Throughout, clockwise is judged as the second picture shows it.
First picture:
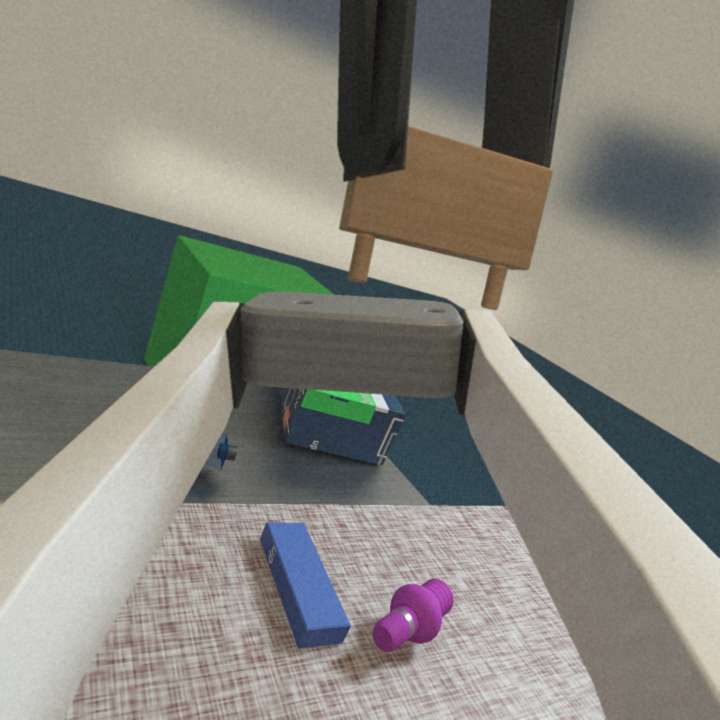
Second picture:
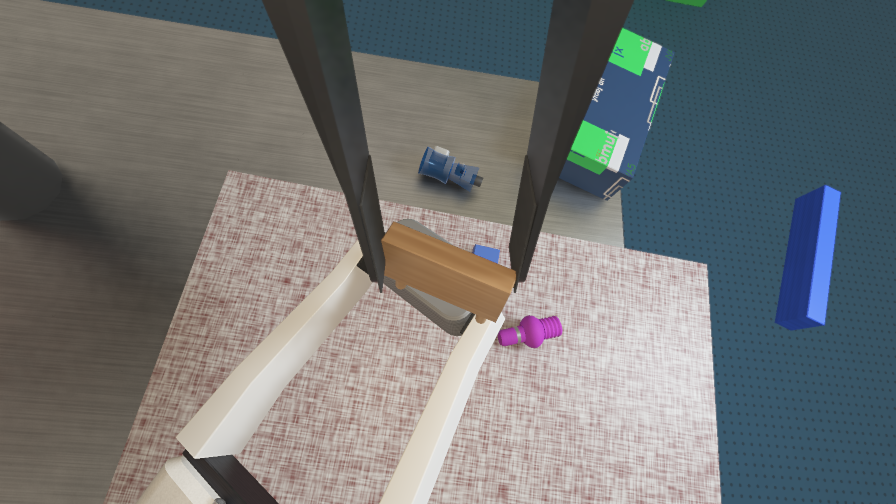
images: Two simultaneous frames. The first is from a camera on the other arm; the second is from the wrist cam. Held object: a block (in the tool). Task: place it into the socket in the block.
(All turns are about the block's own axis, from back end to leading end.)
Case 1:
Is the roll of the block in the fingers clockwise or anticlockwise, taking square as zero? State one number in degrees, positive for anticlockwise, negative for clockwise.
-23
